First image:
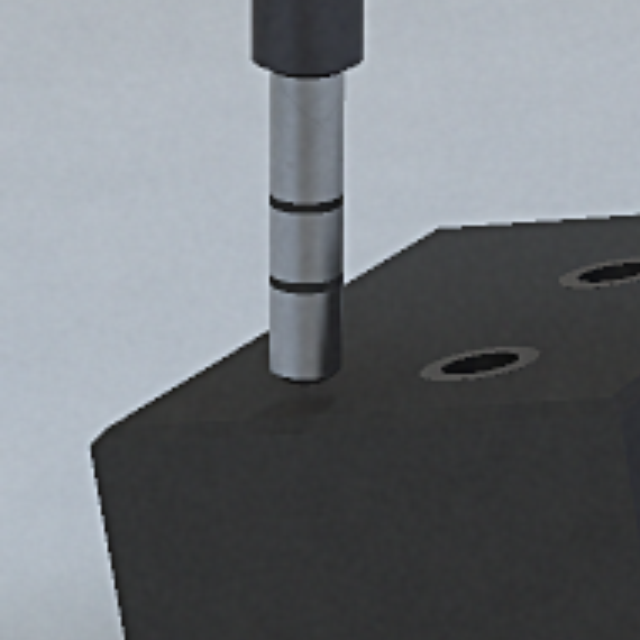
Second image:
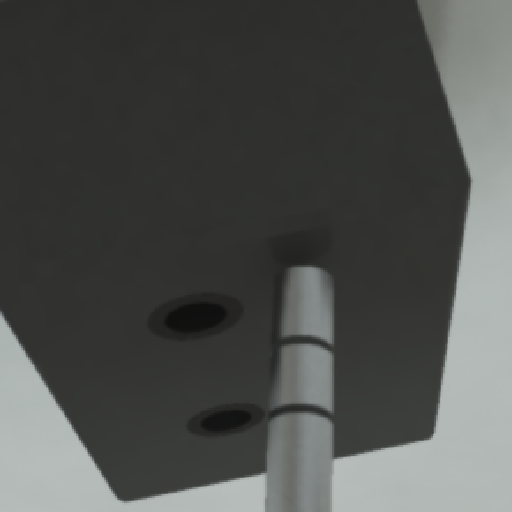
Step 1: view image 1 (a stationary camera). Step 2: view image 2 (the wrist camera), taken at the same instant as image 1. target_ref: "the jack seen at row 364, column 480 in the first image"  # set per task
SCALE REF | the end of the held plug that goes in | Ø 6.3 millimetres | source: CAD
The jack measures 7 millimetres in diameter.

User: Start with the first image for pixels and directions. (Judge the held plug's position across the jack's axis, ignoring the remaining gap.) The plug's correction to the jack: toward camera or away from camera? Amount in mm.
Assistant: Away from camera, 2.6 mm.
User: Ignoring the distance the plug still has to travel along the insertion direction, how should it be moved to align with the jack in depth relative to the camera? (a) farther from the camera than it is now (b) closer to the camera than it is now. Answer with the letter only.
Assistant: a
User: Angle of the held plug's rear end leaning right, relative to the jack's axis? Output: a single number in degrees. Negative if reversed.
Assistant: +9
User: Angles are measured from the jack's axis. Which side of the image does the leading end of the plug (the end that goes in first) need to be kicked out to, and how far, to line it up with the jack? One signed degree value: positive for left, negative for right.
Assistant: -9°
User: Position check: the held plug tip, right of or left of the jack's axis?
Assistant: left
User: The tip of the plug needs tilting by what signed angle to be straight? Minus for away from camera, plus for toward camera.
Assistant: +9°
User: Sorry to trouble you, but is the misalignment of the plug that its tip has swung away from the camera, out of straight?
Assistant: Yes
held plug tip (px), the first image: (305, 375)
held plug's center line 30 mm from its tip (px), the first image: (307, 57)
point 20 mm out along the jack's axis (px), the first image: (445, 150)
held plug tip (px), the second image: (304, 274)
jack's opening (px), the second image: (195, 317)
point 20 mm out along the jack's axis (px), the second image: (225, 483)
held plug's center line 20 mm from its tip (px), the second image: (299, 450)
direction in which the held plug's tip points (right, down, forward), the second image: [0.00, -0.88, 0.47]
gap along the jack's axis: 2.3 mm
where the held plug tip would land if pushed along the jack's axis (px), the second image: (299, 255)
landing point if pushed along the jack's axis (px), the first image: (310, 400)
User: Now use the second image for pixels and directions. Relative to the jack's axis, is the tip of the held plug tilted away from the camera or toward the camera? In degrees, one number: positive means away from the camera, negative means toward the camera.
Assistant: +4
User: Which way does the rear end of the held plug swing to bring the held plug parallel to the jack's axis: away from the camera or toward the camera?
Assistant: away
